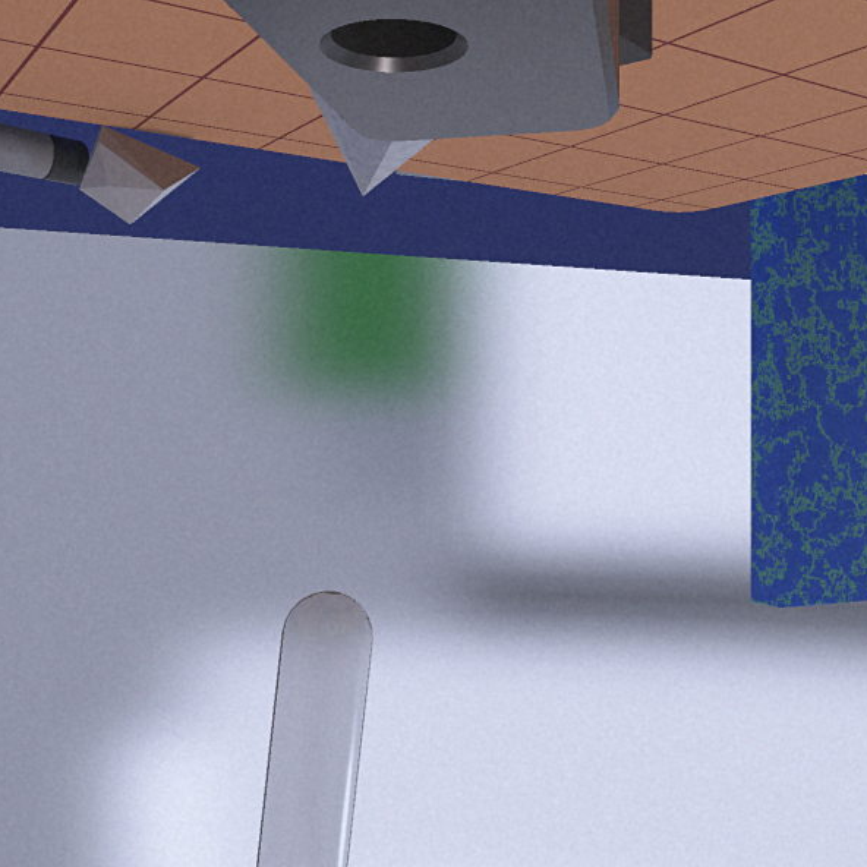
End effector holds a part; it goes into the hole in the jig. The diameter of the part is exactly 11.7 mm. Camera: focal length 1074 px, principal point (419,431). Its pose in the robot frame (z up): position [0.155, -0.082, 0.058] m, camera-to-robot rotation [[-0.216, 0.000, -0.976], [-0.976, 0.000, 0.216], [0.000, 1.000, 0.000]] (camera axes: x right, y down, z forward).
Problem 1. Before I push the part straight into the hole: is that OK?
Not yet. Swing the part's back end 6° to the right and 2° nearer to the camera, pivoting on its tip. Shift the part 6.8 mm to the right and 29.9 mm nearer to the camera. Then push it straight in.

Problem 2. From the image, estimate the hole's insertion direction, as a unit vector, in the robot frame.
[0.00, 0.00, -1.00]

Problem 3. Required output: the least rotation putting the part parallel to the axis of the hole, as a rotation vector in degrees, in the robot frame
[7, 1, 0]

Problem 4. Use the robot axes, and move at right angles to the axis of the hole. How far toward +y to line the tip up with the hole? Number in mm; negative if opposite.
-14.7
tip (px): (332,592)
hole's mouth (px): (393,47)
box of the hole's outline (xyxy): [331, 23, 456, 68]
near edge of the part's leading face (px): (332,594)
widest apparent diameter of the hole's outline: 126 px
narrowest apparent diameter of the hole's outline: 45 px
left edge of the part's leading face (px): (323,591)
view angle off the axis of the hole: 70°
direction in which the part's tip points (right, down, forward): [0.11, -0.99, -0.04]

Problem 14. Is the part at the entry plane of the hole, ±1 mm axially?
no
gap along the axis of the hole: 58.8 mm
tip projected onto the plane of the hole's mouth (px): (332,130)
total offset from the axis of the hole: 30.7 mm
